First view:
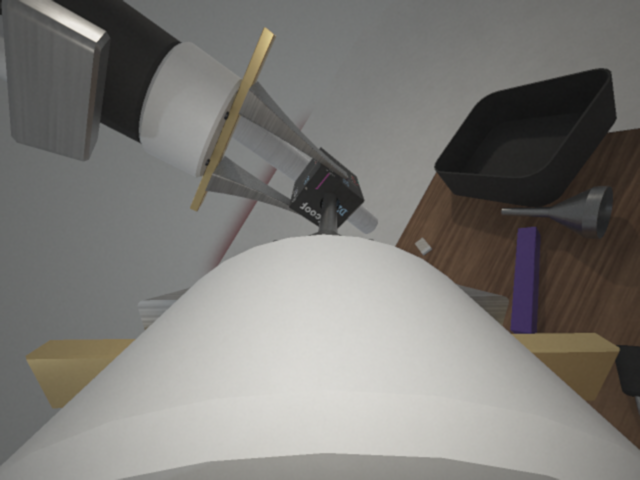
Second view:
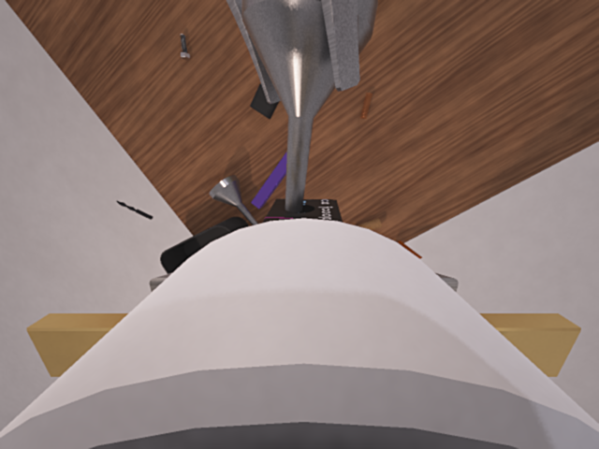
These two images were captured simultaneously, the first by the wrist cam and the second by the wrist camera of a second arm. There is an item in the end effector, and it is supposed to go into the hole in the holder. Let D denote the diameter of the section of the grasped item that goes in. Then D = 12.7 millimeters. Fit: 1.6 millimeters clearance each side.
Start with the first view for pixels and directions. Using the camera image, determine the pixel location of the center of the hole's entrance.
(329, 204)
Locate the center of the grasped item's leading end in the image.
(329, 198)
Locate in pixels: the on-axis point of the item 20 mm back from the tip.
(329, 212)
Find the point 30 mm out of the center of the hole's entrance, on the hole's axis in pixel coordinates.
(331, 224)
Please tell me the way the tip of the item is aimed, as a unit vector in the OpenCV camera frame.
[0.05, -0.66, 0.75]
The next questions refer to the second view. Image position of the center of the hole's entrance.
(301, 208)
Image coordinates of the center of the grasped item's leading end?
(293, 209)
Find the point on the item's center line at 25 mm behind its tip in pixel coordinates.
(297, 165)
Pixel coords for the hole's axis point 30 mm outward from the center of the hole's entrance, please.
(301, 156)
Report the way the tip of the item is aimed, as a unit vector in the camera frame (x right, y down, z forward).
[-0.09, 0.90, 0.42]
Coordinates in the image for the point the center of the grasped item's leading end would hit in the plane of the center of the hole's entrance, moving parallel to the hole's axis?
(293, 210)
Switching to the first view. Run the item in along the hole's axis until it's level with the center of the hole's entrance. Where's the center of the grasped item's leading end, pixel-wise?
(329, 197)
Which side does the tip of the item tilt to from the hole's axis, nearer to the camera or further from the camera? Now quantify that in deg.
4° nearer
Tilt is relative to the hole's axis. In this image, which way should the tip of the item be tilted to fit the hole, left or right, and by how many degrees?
Left, 4 degrees
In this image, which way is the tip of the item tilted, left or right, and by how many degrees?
Right, 4 degrees
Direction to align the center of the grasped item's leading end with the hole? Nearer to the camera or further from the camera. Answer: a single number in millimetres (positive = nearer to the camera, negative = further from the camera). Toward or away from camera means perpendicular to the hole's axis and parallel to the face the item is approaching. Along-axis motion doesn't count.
-6
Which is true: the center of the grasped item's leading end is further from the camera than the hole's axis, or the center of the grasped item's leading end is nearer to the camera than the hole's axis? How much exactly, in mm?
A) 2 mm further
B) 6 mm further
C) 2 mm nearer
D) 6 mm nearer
D
